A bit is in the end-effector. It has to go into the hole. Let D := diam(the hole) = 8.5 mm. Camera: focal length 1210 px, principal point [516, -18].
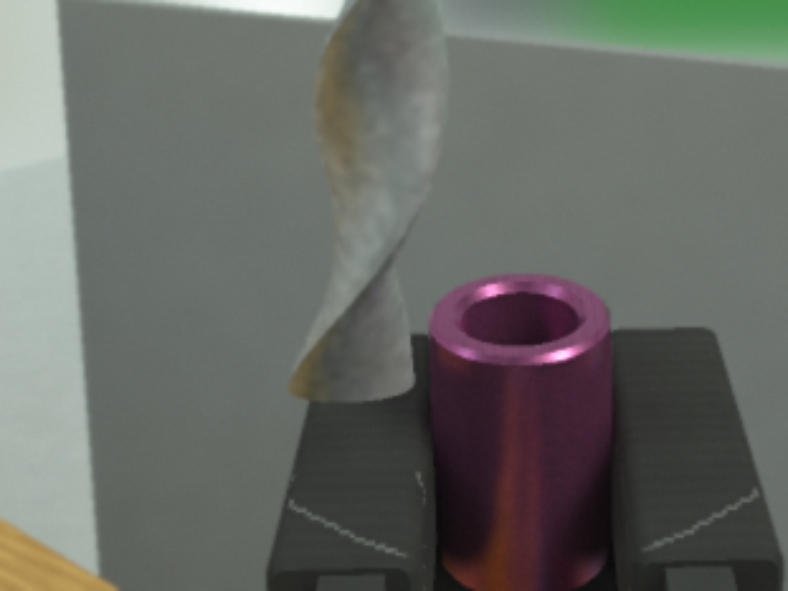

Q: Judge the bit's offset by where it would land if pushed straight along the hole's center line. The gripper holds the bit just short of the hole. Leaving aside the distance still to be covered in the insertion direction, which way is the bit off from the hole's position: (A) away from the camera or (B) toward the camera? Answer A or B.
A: B

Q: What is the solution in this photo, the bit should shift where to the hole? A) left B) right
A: B

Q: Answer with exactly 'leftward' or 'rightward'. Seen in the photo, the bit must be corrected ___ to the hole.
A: rightward

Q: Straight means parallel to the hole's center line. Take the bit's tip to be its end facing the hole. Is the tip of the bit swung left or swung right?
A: It's swung left.
